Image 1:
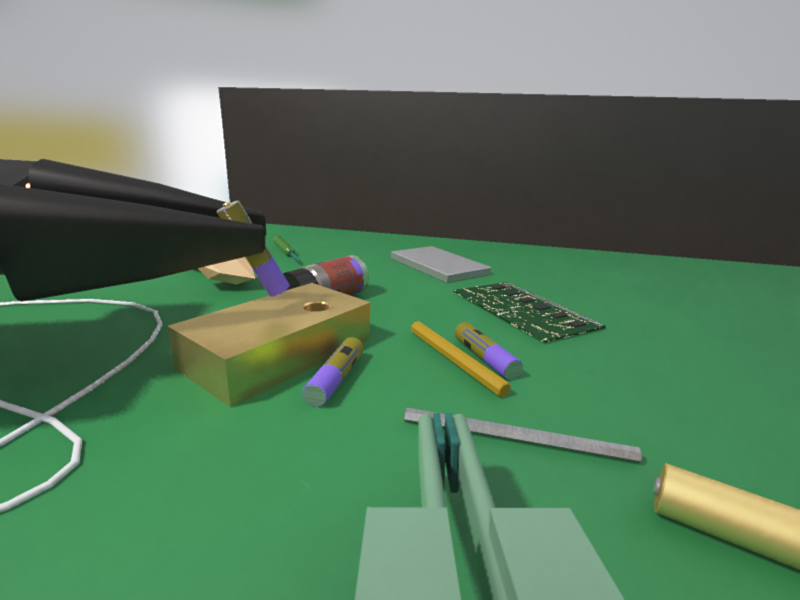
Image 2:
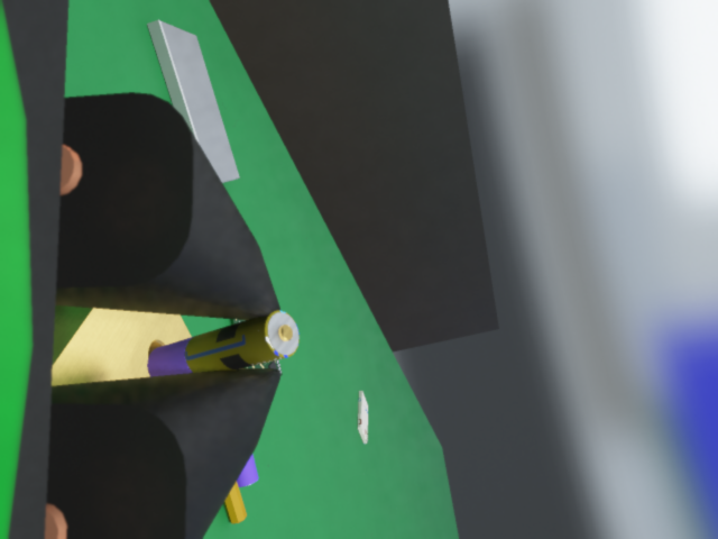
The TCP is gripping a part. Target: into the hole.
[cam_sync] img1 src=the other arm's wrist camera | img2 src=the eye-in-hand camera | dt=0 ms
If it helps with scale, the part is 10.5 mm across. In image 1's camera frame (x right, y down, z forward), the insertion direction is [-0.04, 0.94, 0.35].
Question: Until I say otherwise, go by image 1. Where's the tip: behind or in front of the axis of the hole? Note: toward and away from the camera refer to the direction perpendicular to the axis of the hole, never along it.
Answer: in front

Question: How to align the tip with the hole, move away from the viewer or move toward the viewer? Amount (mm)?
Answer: 2.8 mm away

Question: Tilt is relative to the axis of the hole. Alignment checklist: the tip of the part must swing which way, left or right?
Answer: left

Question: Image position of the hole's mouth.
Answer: (316,306)

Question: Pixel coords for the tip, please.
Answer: (279,290)

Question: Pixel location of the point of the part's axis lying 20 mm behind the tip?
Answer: (257,254)

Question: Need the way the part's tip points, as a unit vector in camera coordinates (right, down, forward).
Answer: [0.39, 0.82, 0.42]

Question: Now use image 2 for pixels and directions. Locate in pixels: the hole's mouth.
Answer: (160,362)

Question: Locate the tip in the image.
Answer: (164,366)

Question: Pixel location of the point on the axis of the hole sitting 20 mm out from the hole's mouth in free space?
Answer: (224,347)

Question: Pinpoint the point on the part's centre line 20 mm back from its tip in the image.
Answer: (213,352)

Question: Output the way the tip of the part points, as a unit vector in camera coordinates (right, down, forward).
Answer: [-0.78, 0.25, 0.58]

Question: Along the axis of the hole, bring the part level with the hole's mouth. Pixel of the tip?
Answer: (129,374)

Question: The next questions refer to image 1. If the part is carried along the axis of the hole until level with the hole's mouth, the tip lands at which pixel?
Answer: (281,310)

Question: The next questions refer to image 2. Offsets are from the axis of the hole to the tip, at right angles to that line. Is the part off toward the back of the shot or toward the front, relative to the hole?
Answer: Toward the front

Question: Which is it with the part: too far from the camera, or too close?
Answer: Too close to the camera, 17.1 mm.
